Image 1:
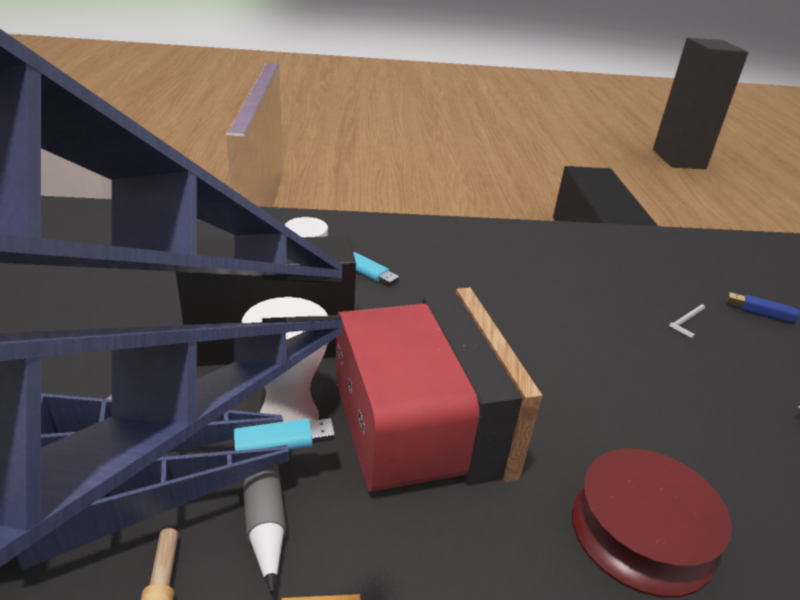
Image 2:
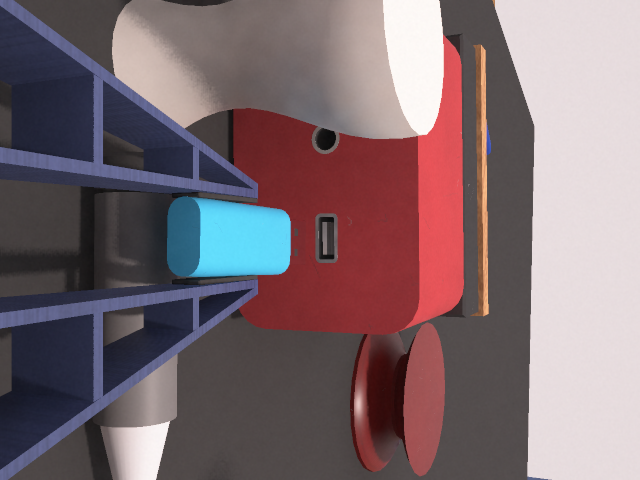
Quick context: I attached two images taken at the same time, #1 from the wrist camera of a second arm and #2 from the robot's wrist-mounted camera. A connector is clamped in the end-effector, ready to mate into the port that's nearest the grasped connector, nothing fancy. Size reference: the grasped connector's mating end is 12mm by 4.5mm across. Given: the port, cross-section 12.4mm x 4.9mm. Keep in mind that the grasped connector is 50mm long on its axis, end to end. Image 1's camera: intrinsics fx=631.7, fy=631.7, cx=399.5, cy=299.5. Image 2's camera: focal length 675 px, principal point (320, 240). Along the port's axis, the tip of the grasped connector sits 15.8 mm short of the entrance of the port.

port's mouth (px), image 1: (361, 421)
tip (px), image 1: (332, 429)
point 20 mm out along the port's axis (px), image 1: (324, 426)
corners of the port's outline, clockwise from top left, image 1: (359, 410), (364, 426), (363, 433), (358, 416)
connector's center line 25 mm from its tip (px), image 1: (285, 435)
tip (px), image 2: (298, 242)
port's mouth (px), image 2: (326, 238)
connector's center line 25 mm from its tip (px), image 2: (249, 240)
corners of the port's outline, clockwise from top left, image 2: (318, 217), (334, 216), (334, 259), (319, 259)
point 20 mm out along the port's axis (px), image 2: (295, 238)
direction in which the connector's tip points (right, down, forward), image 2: [0.44, 0.03, 0.90]
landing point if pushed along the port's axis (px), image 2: (322, 242)
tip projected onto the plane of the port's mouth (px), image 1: (361, 424)
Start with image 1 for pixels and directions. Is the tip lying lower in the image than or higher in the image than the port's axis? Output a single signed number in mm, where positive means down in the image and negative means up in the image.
1.8
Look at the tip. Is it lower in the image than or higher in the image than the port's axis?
lower
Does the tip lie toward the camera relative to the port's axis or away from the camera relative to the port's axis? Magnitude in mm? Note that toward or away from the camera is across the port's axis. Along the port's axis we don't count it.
0.0 mm
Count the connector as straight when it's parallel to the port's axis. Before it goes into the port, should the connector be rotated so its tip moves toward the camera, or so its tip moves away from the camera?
It should be rotated so its tip moves away from the camera.
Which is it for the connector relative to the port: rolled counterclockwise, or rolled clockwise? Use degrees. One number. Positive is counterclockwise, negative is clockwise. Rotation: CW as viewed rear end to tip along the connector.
-1
